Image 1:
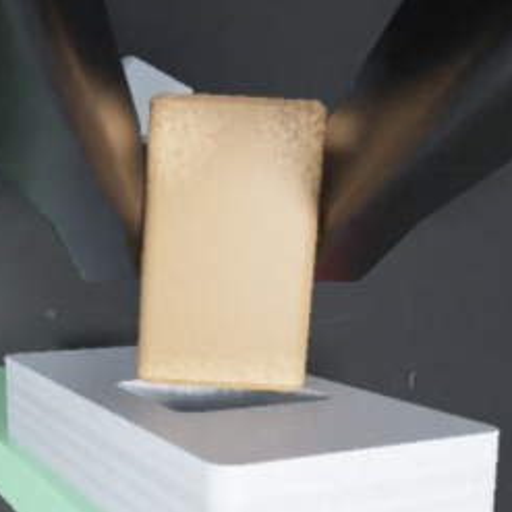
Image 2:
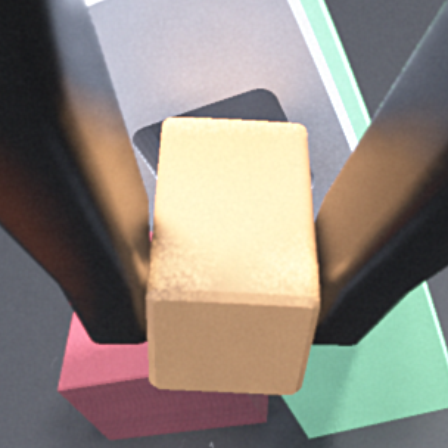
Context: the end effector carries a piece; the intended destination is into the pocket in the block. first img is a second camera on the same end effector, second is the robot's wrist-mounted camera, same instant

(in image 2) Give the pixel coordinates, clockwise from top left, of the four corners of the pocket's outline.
(125, 133), (270, 83), (319, 189), (188, 228)

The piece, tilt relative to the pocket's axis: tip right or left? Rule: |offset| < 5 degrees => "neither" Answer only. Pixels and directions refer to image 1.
neither

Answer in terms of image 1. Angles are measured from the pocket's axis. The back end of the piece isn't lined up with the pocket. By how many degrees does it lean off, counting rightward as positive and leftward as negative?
+3°

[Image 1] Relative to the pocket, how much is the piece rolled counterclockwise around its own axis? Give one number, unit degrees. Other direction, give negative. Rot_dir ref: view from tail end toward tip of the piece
-25

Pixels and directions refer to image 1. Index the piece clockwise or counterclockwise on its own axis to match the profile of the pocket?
Counterclockwise

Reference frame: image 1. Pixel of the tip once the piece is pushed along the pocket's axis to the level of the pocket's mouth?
(215, 390)

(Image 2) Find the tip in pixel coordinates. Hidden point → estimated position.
(231, 169)

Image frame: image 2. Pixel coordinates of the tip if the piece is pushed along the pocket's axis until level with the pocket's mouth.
(231, 159)

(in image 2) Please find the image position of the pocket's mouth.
(226, 161)

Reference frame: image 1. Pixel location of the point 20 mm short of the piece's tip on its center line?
(224, 232)

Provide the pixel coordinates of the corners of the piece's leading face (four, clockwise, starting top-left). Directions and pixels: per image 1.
(146, 358), (277, 364), (296, 391), (143, 383)

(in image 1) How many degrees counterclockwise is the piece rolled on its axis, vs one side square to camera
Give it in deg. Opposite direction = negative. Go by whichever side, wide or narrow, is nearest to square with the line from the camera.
4

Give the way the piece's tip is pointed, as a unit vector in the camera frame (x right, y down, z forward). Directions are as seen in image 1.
[-0.05, 0.98, 0.21]

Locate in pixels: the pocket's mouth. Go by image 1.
(220, 390)

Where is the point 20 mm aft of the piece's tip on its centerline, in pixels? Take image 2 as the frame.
(230, 258)

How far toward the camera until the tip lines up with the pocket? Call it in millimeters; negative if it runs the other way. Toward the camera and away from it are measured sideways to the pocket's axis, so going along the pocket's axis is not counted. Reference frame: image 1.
-1

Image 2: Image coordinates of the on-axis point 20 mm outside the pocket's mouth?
(231, 249)

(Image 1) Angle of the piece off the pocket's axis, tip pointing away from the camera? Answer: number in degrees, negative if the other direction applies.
0

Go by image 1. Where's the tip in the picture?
(215, 373)

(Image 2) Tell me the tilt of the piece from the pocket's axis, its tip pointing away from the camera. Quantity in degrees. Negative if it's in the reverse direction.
1

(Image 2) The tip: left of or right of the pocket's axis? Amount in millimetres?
1 mm right

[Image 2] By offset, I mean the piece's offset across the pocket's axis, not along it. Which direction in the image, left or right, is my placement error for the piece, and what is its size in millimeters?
Right, 1 mm
